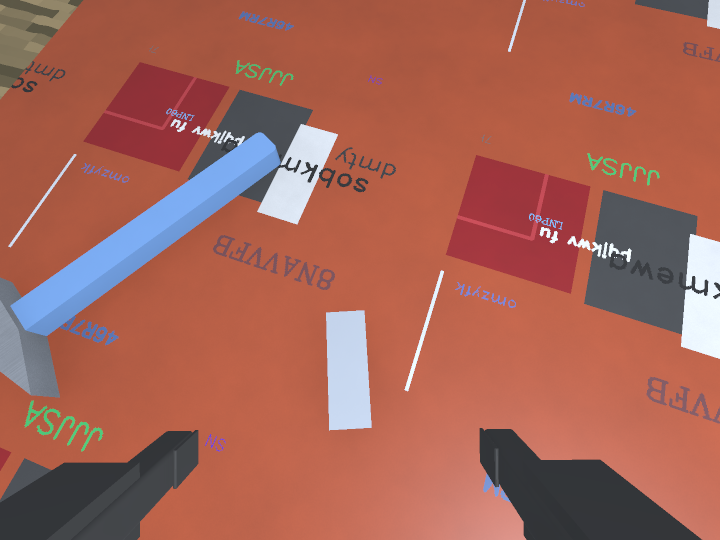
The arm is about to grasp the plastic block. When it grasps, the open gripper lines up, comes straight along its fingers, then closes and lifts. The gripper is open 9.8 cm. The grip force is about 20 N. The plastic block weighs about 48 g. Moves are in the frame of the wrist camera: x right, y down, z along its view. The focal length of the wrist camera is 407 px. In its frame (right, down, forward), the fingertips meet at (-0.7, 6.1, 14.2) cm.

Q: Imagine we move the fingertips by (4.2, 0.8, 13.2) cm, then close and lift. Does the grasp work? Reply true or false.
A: false
